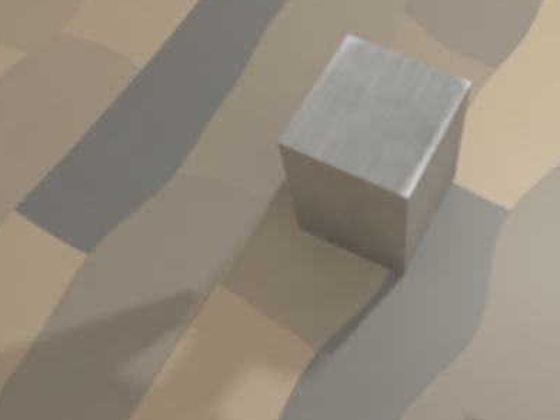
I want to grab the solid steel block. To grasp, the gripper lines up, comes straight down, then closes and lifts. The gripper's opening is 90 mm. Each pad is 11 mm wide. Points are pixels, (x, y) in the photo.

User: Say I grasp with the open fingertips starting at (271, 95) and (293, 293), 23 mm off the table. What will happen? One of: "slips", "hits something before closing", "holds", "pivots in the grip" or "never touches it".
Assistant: slips
